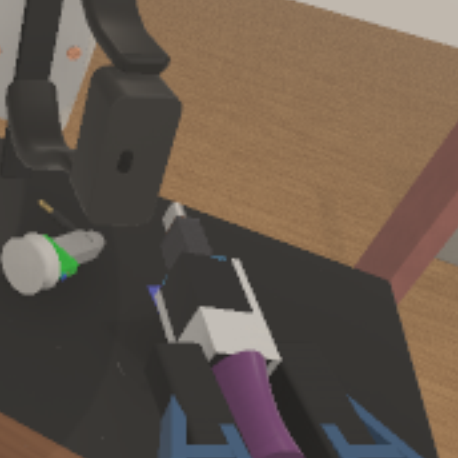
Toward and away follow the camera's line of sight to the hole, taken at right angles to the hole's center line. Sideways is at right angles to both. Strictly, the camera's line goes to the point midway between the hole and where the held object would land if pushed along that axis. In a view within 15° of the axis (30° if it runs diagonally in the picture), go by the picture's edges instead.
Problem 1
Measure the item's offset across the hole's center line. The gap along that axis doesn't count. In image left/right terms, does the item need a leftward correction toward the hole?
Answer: Yes
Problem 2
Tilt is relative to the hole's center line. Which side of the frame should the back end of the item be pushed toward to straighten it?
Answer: Right
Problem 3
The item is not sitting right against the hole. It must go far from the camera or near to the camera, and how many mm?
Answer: Far from the camera, by 5.2 mm.
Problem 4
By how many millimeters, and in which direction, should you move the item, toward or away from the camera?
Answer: 5.2 mm away from the camera
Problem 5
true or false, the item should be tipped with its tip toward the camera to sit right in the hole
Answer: false
